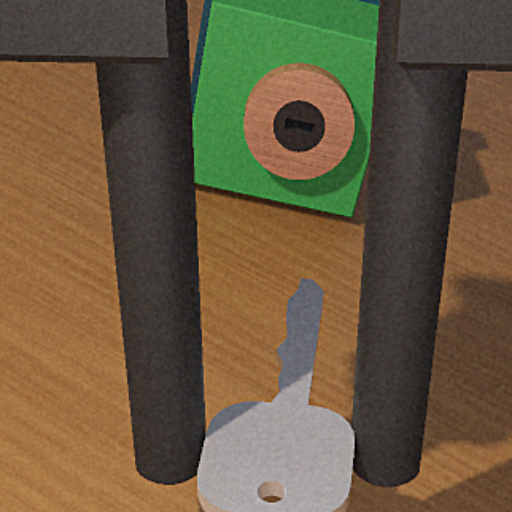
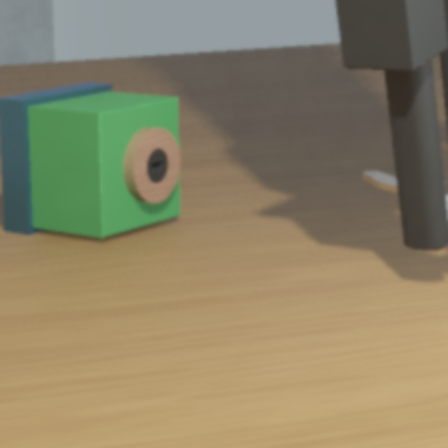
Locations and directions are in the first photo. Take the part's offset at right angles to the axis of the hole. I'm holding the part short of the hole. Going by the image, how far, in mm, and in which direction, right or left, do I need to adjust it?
1.0 mm, left
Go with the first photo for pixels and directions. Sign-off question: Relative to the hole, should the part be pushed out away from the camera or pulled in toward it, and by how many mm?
Out away from the camera, 4.7 mm
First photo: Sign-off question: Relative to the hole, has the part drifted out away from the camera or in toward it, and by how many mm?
In toward the camera, 4.7 mm
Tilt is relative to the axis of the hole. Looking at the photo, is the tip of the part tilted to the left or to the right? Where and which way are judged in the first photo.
To the right.
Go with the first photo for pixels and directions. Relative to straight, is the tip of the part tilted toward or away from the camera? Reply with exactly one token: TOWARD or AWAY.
TOWARD
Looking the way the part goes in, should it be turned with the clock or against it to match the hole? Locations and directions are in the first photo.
With it
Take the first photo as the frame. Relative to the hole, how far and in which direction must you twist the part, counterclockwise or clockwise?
Twist it 12° clockwise.
